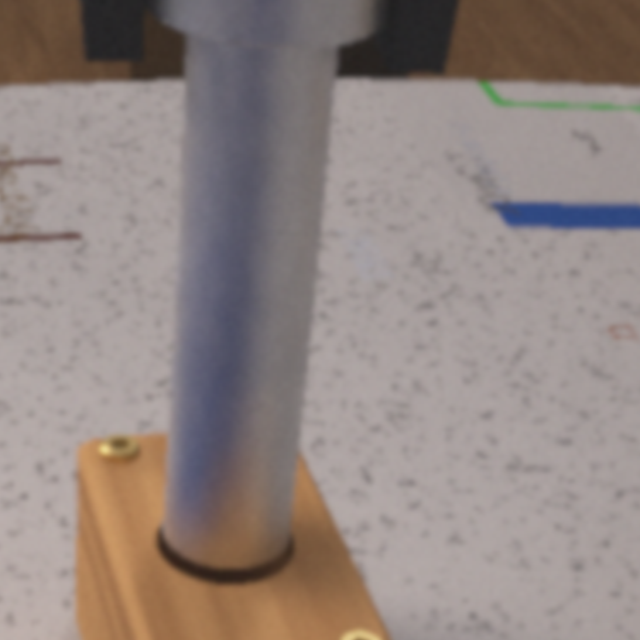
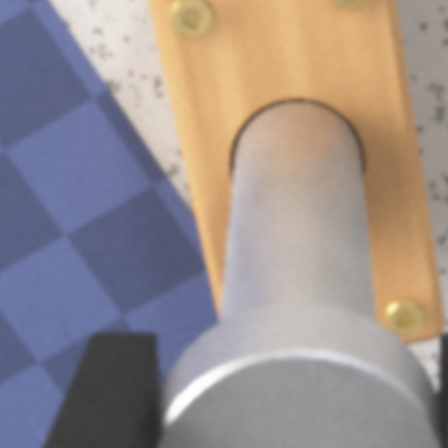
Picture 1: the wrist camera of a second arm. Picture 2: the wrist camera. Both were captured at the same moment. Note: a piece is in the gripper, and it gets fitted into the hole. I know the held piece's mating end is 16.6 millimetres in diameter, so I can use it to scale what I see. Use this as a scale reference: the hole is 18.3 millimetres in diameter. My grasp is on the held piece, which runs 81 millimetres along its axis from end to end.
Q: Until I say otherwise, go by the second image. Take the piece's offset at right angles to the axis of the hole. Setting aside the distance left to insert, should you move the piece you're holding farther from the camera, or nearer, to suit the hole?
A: Farther
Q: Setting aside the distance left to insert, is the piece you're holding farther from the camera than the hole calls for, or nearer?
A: Nearer
